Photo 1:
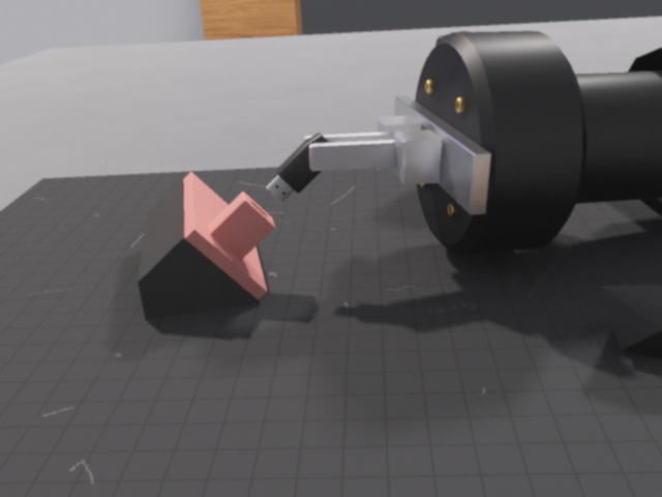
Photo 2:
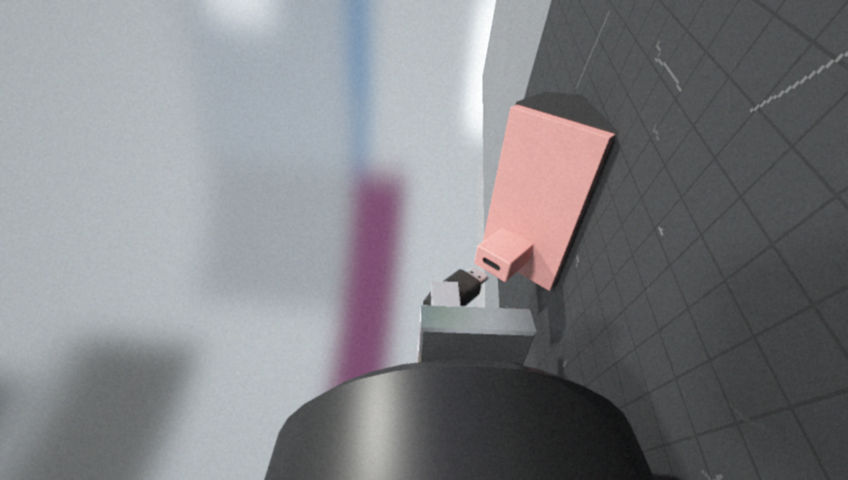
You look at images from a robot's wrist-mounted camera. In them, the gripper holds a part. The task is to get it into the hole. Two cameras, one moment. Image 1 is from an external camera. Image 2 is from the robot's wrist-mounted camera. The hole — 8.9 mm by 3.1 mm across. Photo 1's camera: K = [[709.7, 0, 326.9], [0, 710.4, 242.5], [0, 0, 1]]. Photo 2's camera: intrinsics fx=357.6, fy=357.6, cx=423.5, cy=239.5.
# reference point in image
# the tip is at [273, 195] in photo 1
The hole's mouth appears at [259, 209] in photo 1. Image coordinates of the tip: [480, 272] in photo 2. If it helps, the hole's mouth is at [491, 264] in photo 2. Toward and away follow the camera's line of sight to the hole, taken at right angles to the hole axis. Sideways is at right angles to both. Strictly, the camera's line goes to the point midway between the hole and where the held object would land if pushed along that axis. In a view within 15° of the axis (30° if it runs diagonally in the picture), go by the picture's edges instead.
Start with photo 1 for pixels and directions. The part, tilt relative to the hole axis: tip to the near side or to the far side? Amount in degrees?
0°
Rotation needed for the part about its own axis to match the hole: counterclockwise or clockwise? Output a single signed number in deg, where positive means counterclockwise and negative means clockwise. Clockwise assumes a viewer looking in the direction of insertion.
0
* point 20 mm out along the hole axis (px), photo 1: [297, 172]
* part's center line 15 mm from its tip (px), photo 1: [302, 166]
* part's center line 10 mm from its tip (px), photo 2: [464, 285]
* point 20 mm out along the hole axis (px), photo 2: [461, 288]
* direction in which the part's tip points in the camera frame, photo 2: [0.69, -0.41, 0.60]
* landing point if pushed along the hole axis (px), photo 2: [491, 264]
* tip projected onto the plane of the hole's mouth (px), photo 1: [259, 209]
